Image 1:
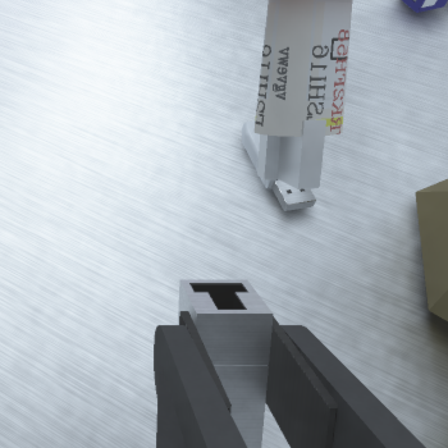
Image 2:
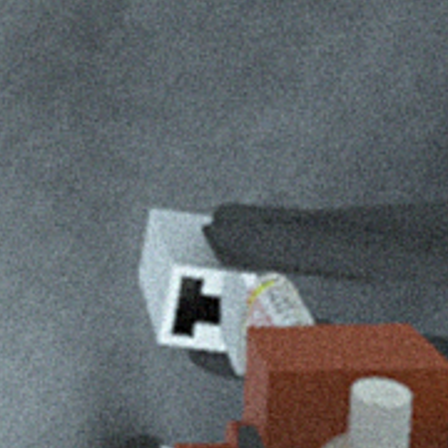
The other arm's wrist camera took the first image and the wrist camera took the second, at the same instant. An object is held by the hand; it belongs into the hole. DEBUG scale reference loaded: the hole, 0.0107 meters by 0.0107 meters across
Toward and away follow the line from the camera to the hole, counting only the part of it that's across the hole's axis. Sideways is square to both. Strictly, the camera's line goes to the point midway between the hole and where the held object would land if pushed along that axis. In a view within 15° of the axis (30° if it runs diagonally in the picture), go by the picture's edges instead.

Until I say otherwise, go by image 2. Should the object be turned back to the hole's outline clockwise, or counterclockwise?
clockwise

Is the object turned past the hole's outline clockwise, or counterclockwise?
counterclockwise

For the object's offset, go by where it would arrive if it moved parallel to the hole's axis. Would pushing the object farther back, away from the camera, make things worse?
No

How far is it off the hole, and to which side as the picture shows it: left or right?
7.0 mm to the right
